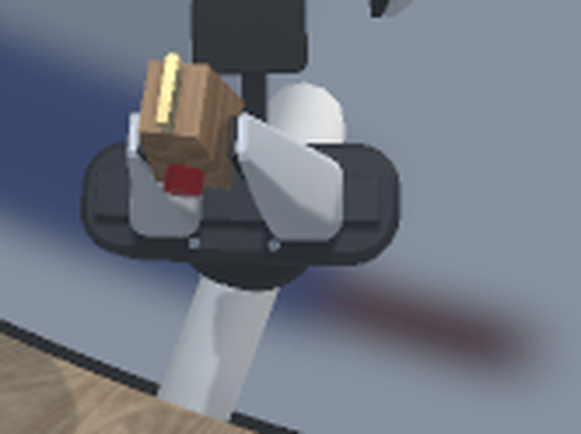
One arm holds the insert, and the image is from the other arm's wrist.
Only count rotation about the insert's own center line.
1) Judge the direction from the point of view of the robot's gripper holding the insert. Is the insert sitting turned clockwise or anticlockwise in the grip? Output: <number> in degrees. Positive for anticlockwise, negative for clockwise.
5.3

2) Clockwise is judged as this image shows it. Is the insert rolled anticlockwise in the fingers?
no
